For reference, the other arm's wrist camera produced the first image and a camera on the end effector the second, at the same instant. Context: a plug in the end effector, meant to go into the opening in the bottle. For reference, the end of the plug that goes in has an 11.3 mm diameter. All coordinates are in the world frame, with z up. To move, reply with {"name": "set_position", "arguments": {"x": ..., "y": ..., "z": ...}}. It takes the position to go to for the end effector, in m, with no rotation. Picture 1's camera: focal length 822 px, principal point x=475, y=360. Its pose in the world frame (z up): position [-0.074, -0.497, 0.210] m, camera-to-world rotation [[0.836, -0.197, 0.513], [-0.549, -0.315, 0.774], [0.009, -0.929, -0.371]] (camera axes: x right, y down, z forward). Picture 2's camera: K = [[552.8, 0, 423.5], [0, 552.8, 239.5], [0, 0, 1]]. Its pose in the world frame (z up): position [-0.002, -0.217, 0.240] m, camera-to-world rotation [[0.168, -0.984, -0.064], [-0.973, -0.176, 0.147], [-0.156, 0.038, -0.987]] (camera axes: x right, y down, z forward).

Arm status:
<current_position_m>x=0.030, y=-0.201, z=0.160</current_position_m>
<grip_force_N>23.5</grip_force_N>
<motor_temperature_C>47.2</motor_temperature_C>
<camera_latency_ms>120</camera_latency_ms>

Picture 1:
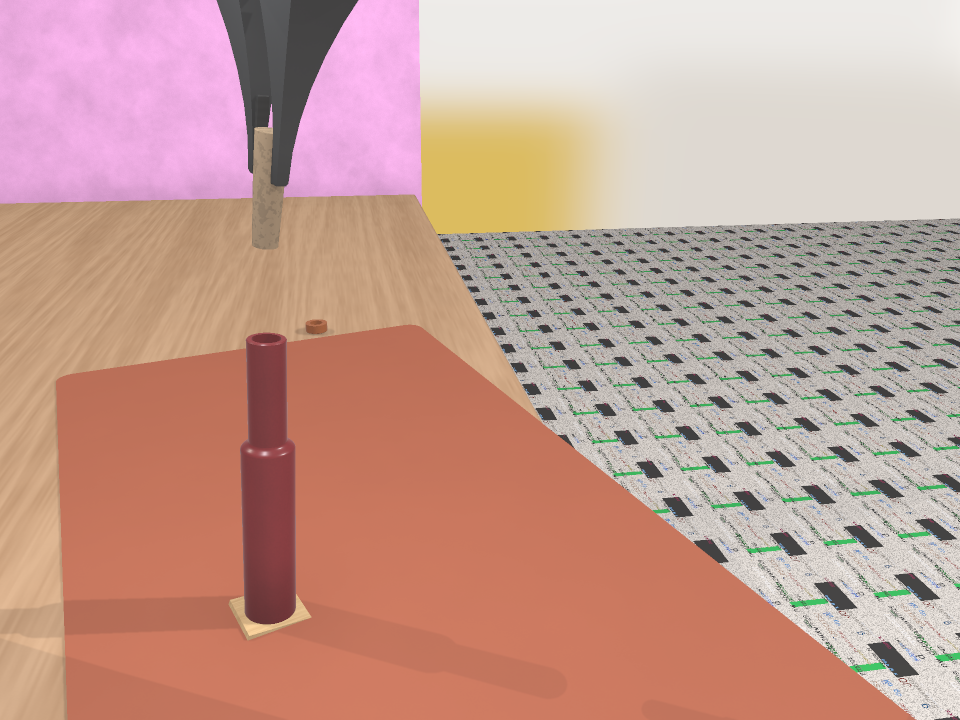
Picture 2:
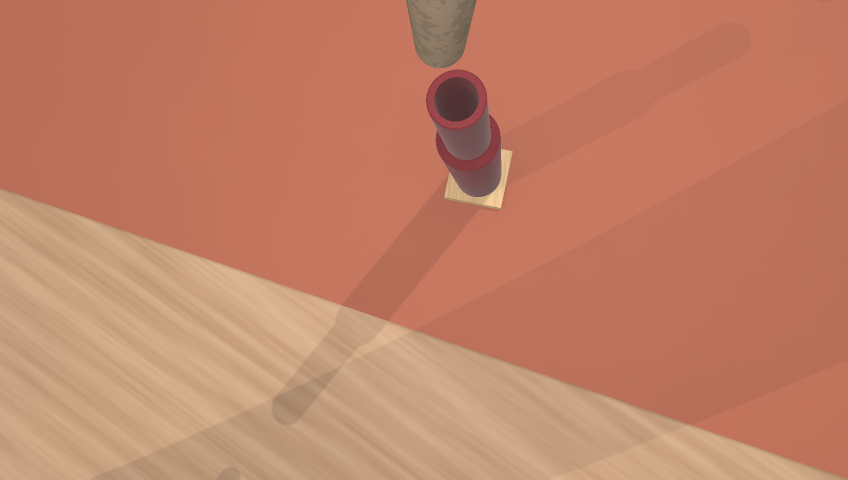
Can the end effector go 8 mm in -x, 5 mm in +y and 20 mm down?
{"name": "set_position", "arguments": {"x": 0.022, "y": -0.196, "z": 0.140}}

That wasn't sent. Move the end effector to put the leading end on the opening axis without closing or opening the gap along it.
{"name": "set_position", "arguments": {"x": 0.030, "y": -0.201, "z": 0.160}}
